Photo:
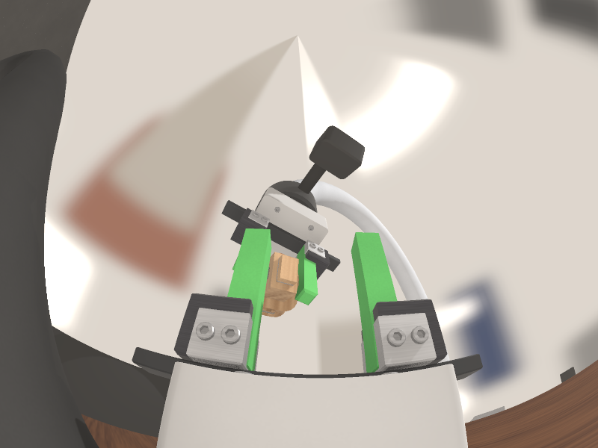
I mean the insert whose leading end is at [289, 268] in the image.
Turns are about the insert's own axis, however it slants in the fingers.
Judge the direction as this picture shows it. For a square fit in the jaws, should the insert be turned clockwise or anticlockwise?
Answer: Clockwise
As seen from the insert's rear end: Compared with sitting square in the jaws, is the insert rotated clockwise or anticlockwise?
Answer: Clockwise
